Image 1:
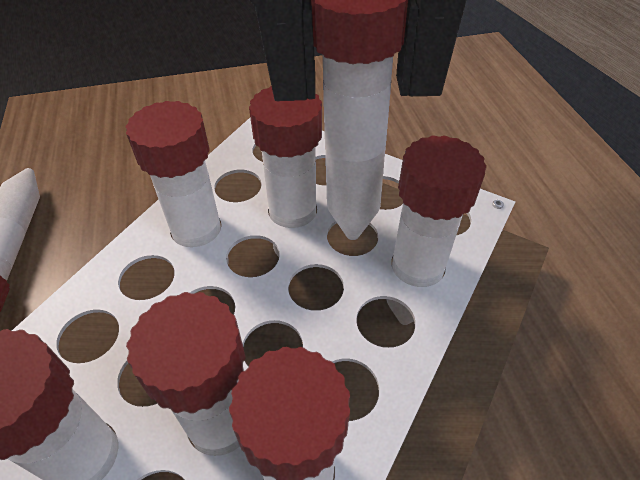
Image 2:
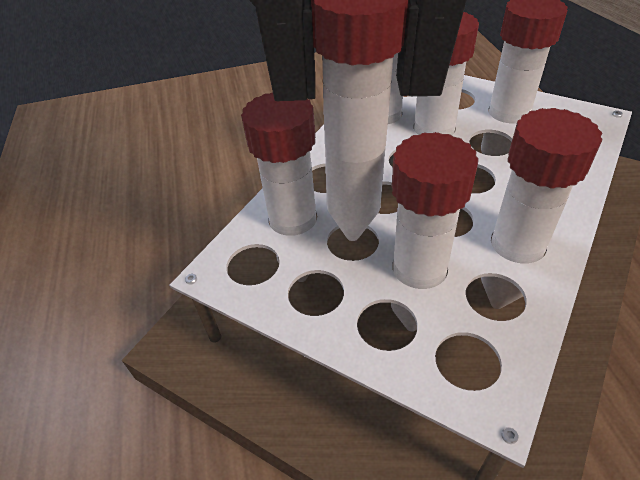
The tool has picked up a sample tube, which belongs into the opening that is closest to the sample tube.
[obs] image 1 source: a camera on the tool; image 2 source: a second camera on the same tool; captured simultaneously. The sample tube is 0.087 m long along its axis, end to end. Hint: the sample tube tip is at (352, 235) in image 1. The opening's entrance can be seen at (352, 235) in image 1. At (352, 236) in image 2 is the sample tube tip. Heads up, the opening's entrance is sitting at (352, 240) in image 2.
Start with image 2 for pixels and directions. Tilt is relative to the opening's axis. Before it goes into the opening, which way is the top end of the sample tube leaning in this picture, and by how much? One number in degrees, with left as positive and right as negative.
-2°
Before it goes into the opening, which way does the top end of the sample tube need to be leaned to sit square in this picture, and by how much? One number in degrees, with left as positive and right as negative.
2°
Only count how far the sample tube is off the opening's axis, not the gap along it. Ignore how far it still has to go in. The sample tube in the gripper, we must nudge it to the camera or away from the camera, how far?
To the camera, 1.0 mm.
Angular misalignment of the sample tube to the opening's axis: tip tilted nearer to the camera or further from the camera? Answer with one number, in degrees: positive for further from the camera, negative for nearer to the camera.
1
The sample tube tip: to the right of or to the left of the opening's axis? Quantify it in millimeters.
0.0 mm
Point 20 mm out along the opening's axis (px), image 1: (355, 197)
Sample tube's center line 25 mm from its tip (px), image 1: (354, 185)
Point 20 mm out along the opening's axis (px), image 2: (352, 201)
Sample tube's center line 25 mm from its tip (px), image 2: (354, 186)
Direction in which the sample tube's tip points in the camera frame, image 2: [0.03, 0.66, 0.75]
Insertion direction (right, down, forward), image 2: [0.06, 0.67, 0.74]
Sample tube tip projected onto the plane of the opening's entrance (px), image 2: (352, 238)
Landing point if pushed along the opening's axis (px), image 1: (352, 237)
